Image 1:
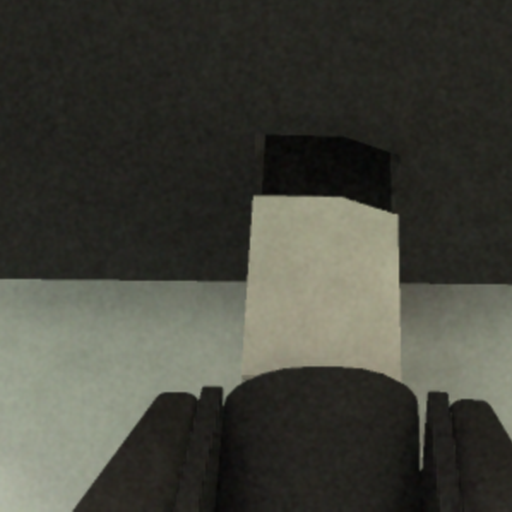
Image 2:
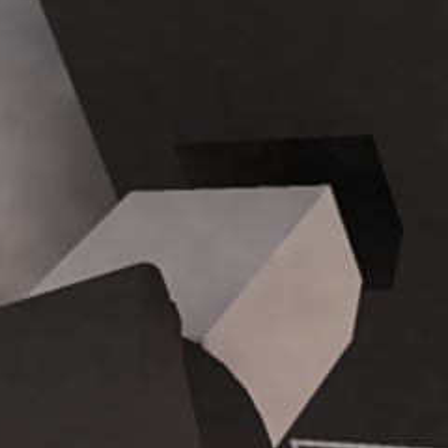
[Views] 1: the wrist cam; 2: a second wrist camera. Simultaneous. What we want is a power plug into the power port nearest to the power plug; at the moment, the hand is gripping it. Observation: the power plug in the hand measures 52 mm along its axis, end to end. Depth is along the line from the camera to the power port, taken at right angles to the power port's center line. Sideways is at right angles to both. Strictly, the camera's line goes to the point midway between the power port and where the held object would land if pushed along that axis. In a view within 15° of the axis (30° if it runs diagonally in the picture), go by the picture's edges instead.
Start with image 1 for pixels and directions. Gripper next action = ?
It's lined up and straight, so guide it straight in.
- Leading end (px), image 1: (324, 248)
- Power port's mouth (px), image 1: (326, 193)
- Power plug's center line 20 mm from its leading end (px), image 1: (319, 465)
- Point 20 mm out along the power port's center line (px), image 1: (322, 394)
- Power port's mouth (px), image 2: (295, 215)
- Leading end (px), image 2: (255, 262)
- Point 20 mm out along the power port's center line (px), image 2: (149, 390)
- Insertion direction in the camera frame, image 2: [0.45, -0.43, 0.78]
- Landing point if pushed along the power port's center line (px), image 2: (295, 215)
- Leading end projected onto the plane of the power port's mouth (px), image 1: (326, 193)
